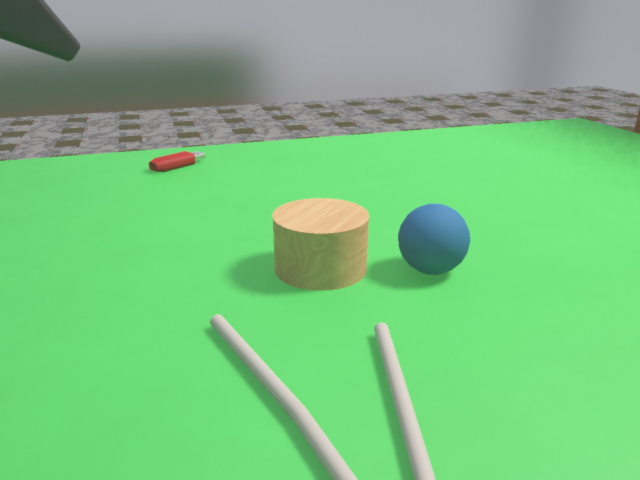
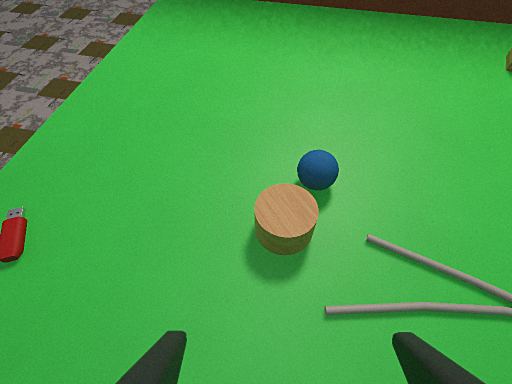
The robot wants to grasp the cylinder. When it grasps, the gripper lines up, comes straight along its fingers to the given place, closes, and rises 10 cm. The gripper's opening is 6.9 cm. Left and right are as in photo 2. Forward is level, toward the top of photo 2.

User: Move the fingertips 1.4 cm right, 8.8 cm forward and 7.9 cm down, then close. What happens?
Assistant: The fingers miss it, and close on air.
